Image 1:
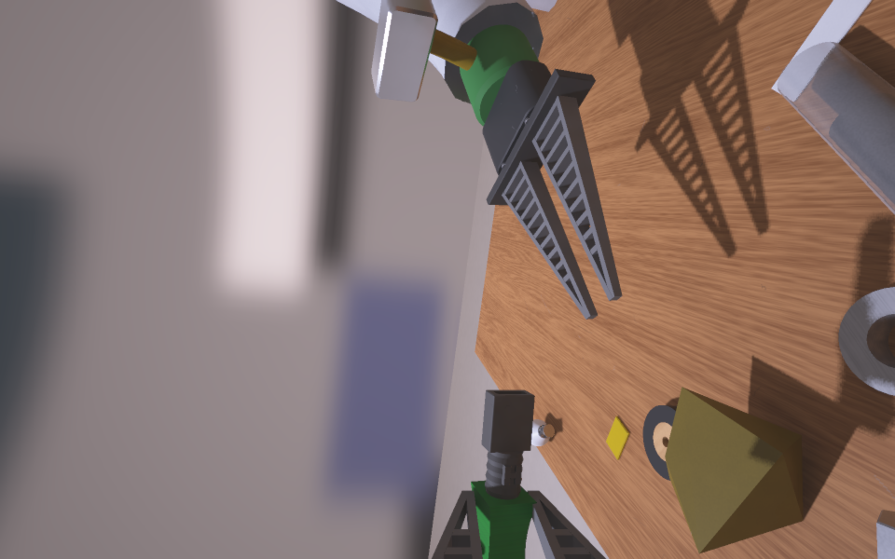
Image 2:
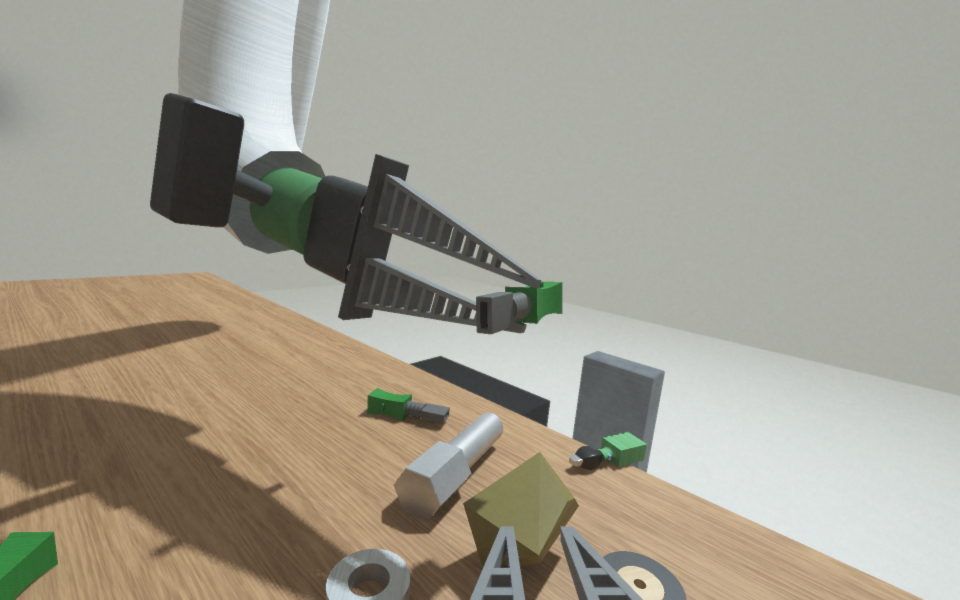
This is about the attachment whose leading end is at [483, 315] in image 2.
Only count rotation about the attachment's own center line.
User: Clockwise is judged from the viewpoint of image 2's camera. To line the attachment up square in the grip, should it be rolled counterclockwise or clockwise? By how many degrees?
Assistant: 18° clockwise
